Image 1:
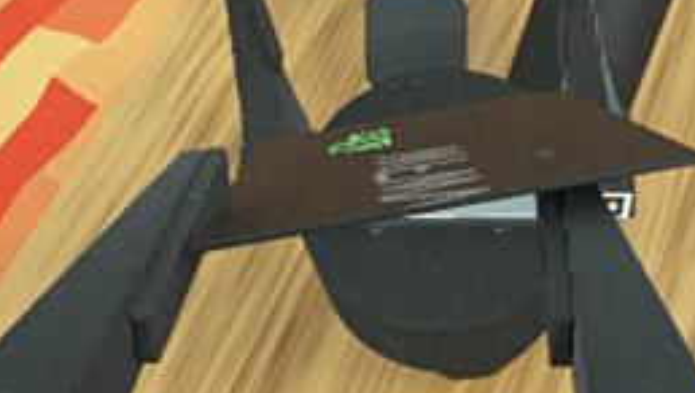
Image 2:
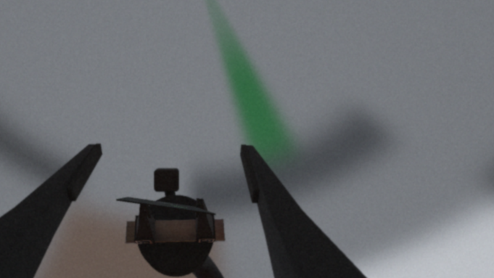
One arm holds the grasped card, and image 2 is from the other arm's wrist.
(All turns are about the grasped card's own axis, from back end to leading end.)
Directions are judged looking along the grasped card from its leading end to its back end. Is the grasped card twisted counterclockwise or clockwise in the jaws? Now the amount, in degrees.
Clockwise, 10°
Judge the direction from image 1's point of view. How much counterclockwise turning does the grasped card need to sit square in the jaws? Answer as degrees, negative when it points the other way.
-10
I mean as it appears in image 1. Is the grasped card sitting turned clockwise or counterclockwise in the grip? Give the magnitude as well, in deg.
Counterclockwise, 10°
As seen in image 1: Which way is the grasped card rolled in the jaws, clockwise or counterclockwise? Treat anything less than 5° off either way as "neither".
Counterclockwise
